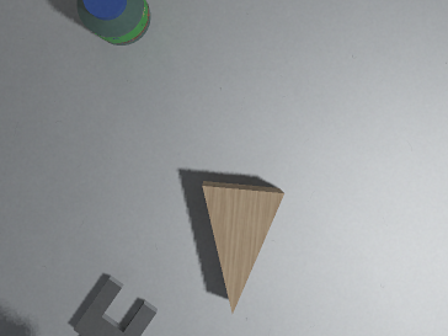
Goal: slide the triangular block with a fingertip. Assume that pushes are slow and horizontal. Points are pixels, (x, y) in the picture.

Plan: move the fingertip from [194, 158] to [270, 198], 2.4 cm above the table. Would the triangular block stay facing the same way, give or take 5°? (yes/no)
no
